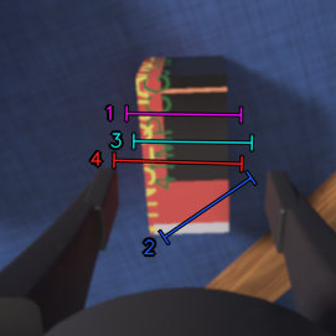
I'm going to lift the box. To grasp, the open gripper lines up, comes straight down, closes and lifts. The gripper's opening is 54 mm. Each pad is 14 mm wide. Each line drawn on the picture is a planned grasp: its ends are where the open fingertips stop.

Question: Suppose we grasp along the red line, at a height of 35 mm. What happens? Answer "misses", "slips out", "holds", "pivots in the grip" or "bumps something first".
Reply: misses
